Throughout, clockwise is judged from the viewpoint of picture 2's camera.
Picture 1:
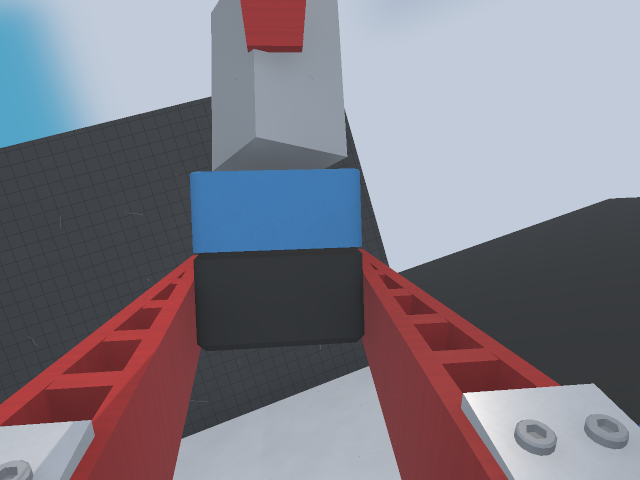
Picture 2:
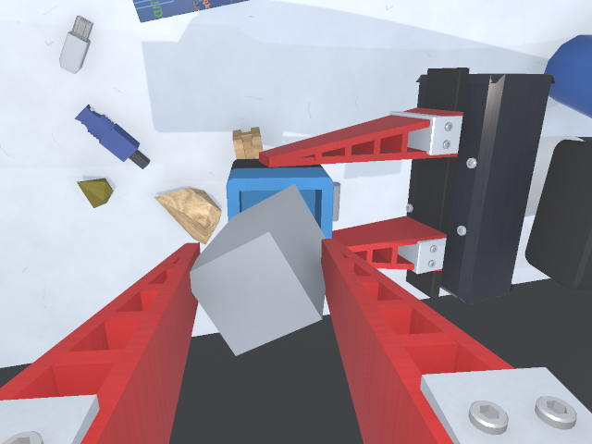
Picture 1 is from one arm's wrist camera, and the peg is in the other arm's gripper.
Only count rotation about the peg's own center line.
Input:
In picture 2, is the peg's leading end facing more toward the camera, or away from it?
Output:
away
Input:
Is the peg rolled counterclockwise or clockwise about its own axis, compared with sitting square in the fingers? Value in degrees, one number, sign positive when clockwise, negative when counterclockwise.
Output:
-30
